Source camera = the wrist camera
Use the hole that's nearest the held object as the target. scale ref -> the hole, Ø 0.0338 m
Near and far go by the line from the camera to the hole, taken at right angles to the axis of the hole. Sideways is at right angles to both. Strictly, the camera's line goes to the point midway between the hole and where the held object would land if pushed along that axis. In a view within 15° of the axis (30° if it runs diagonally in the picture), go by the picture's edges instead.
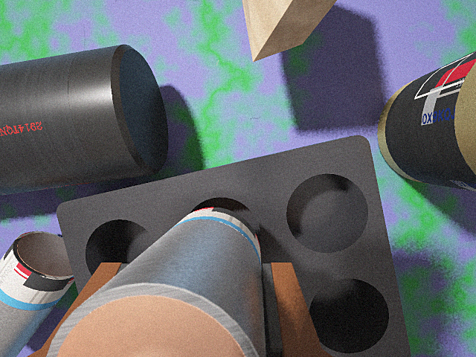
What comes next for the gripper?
It's lined up and straight, so slide it straight in.
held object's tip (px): [214, 252]
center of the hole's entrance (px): [221, 235]
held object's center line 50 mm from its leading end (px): [173, 345]
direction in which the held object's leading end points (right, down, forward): [0.06, -0.07, 1.00]
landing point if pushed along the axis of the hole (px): [221, 235]
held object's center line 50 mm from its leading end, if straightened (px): [173, 347]
